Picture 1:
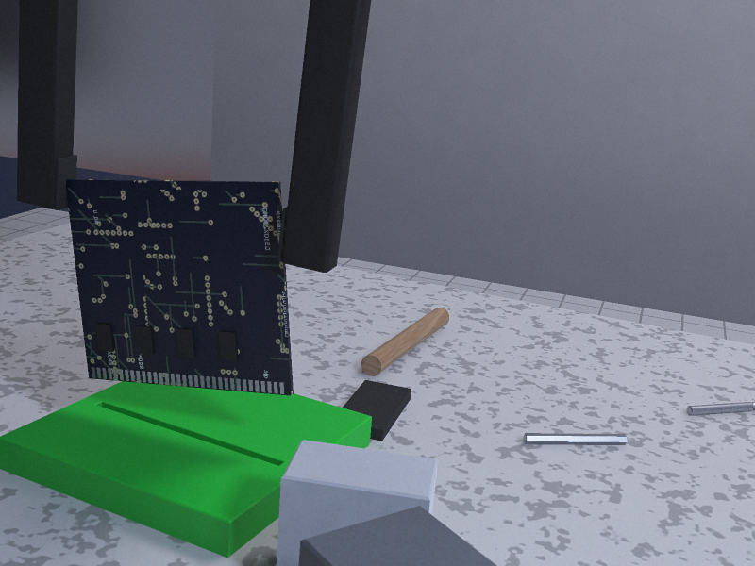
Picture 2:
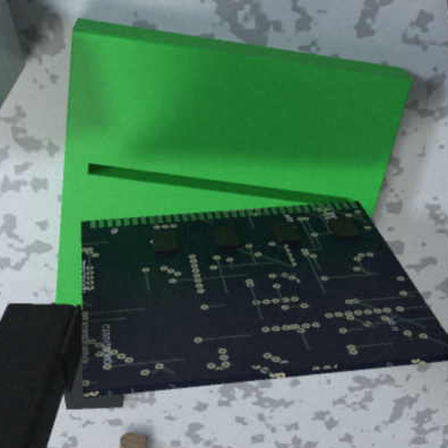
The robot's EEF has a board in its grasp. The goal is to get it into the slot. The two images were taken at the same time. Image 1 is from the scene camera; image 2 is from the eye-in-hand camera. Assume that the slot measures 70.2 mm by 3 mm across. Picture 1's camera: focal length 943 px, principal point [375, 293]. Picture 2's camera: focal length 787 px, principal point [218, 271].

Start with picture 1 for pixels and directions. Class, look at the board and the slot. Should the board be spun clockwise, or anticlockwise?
clockwise

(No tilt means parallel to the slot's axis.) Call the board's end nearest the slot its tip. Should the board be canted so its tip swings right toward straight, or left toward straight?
Left

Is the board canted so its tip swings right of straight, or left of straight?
Right

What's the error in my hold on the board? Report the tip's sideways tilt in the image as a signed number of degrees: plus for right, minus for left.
6°

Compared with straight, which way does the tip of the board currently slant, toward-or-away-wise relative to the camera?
Toward the camera
